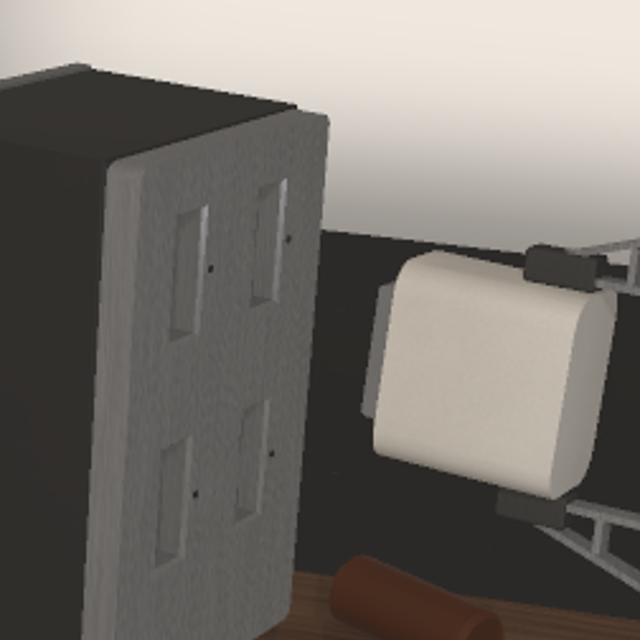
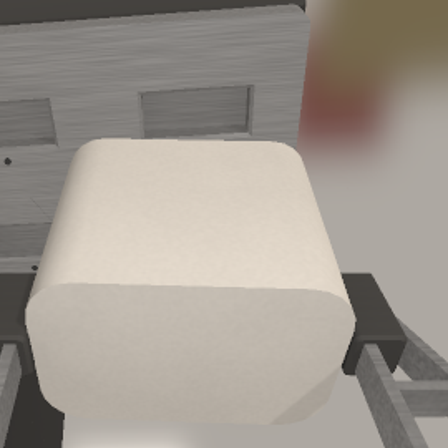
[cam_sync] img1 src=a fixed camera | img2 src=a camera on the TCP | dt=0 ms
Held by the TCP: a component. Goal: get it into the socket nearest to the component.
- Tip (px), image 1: [380, 345]
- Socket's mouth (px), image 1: [188, 277]
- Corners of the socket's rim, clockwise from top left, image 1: [178, 218], [205, 209], [197, 333], [170, 345]
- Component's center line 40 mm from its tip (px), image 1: [556, 387]
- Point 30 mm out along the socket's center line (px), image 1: [306, 302]
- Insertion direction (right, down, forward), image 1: [-0.86, -0.21, 0.46]
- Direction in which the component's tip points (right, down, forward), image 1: [-0.88, -0.23, 0.42]
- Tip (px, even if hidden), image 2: [184, 191]
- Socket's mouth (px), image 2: [195, 115]
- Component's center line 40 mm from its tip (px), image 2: [185, 332]
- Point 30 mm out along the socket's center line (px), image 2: [202, 163]
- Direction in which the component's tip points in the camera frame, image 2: [0.04, -0.70, 0.71]
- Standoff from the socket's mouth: 50.3 mm
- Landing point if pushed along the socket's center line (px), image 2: [178, 102]
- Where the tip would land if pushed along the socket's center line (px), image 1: [179, 300]
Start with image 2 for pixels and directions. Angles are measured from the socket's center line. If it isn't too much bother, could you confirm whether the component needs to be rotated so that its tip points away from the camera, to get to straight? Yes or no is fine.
Yes
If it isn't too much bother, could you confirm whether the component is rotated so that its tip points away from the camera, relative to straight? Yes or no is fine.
No
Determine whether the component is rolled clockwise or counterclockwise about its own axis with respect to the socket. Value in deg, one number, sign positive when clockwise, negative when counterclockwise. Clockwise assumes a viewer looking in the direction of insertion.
4
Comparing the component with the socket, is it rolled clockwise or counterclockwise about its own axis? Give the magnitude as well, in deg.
Clockwise, 4°
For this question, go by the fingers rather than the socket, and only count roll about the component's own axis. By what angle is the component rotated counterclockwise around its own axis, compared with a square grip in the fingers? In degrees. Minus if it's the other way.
0
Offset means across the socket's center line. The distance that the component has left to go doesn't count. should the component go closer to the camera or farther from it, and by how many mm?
farther from the camera, 3.9 mm
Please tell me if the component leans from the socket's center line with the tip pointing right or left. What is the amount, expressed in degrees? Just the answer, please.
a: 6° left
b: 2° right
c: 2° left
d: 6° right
b
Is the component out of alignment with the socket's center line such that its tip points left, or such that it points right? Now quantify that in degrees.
Right, 2°
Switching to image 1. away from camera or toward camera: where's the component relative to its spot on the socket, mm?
toward camera, 2.0 mm
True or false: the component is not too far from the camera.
True
